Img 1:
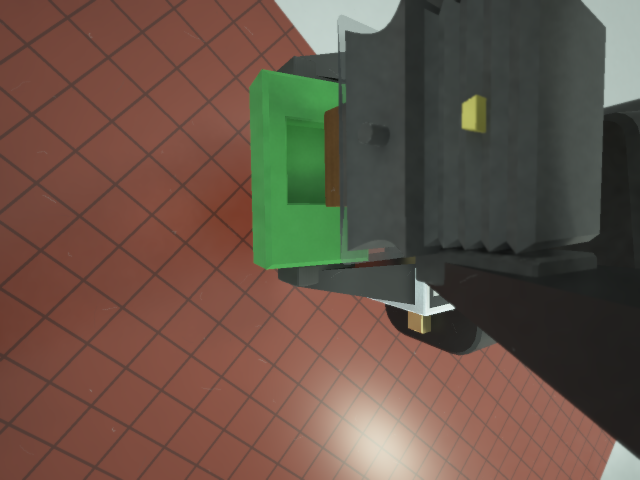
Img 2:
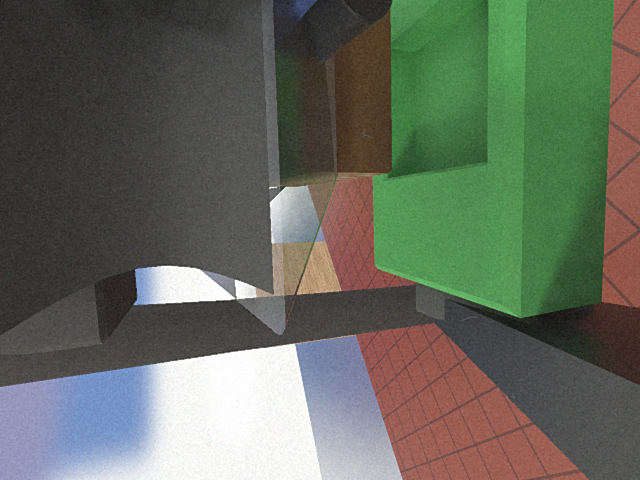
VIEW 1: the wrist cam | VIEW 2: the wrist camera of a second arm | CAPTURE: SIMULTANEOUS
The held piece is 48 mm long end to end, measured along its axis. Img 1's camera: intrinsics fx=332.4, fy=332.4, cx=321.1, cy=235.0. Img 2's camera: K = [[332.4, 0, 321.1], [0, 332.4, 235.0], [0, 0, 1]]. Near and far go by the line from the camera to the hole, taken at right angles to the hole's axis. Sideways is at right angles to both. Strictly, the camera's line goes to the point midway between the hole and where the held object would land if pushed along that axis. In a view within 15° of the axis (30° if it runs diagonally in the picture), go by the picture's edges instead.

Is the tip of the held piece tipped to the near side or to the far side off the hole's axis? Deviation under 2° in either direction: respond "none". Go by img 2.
Far side
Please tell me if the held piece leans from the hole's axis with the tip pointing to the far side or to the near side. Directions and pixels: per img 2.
Far side
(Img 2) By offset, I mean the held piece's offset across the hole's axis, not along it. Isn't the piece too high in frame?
No
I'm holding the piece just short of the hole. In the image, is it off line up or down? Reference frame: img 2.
down
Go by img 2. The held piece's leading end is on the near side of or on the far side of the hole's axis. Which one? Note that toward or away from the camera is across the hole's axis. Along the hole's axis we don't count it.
Near side
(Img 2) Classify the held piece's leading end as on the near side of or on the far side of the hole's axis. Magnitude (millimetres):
Near side, 2.5 mm
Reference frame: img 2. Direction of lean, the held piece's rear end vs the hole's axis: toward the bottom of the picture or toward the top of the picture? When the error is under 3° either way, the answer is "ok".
Up
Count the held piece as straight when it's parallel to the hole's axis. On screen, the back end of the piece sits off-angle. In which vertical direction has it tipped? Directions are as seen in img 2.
Up
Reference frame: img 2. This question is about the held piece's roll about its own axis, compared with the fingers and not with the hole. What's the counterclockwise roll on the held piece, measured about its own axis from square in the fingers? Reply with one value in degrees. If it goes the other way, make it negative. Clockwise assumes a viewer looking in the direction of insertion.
0.0
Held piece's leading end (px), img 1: [357, 164]
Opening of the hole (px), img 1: [325, 163]
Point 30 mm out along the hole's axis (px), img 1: [385, 143]
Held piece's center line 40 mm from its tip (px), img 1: [519, 131]
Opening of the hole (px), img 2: [423, 93]
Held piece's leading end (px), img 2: [337, 98]
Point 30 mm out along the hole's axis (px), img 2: [224, 75]
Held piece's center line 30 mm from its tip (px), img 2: [62, 53]
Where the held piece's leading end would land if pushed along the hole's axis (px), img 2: [431, 105]
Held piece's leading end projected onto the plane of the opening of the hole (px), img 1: [330, 171]
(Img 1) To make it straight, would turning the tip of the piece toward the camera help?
No
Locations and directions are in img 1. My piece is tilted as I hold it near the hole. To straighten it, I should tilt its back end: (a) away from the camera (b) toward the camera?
b
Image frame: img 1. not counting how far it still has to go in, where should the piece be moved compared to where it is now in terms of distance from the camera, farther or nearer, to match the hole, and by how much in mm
nearer, 1.1 mm
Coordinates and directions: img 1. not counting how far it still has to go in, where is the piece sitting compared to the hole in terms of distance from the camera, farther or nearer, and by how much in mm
farther, 1.1 mm
